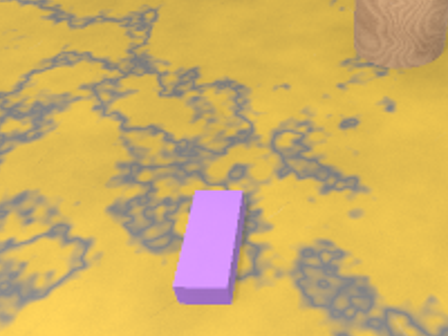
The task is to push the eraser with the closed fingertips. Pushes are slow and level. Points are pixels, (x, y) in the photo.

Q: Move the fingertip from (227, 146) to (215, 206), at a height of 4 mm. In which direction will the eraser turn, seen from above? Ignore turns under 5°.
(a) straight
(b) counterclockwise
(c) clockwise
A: a
